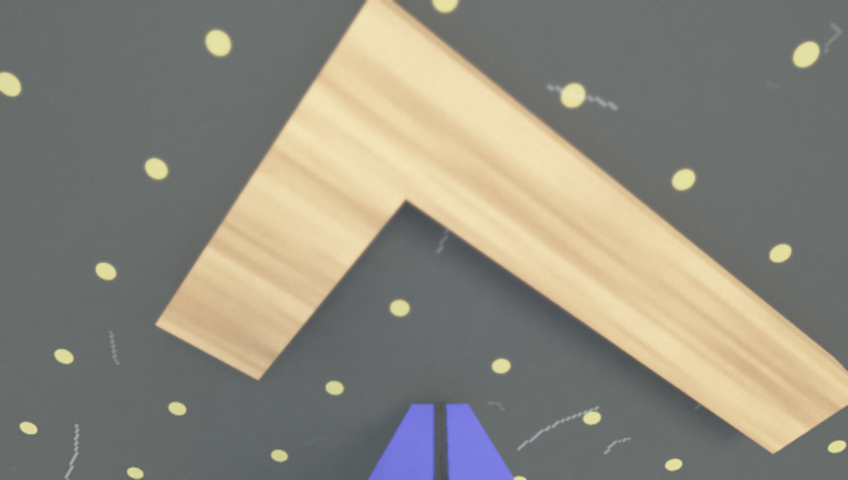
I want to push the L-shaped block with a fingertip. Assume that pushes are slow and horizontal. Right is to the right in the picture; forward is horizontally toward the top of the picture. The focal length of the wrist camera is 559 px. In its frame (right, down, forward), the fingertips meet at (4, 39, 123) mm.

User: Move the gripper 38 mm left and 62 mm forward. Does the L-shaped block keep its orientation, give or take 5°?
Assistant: No

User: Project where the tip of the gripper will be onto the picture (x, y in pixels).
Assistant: (221, 144)

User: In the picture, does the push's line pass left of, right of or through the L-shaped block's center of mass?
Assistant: Left of it

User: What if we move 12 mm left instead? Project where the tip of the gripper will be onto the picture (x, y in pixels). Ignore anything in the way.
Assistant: (385, 416)
